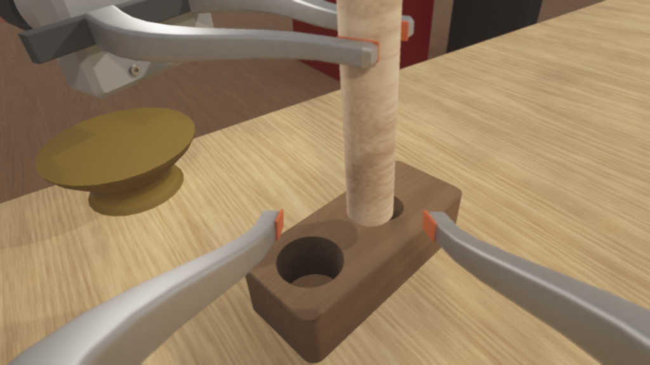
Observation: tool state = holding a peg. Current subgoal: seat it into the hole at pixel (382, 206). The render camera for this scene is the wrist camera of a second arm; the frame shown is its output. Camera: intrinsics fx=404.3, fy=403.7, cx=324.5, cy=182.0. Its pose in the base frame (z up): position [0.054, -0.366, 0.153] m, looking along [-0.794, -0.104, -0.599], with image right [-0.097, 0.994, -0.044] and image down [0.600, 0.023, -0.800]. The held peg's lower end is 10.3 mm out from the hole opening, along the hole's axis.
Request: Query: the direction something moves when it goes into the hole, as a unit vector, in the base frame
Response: [0.00, 0.00, -1.00]

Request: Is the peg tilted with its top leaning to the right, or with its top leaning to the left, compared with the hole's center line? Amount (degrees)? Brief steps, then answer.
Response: Tip at (369, 210)
50 mm back along its center line: (369, 105)
If it were straight, that would be at (373, 104)
The difference has a component of 3.5 px to the left
At about 2.83 px/mm, that's 3.5 / 2.83 = 1.2 mm
Its top leans asin(1.2 / 50) = 1° that way, so its tip points to the right
So: 1° left

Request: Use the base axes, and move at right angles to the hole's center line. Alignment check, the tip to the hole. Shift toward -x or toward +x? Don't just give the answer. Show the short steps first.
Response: Move to the right ≈ 5.5 mm, along [0.03, 1.00, 0.00]
Move further from the camera ≈ 15.4 mm, along [-1.00, 0.03, 0.00]
x: 5.5 × 0.03 + 15.4 × -1.0 = -15.2 mm
So: -x

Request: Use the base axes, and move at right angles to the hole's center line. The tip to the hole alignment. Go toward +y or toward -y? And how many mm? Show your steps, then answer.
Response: Move to the right ≈ 5.5 mm, along [0.03, 1.00, 0.00]
Move further from the camera ≈ 15.4 mm, along [-1.00, 0.03, 0.00]
y: 5.5 × 1.0 + 15.4 × 0.03 = 6.0 mm
So: 6.0 mm +y

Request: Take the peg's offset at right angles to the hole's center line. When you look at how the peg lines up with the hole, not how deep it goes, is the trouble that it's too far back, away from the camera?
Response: No

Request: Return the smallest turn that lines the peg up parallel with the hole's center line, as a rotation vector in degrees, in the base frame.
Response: [-1, -1, 0]
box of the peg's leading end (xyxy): [347, 196, 392, 226]
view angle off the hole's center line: 50°
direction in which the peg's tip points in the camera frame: [0.07, 0.79, 0.61]
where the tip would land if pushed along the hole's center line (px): (369, 228)
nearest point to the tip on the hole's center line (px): (383, 189)
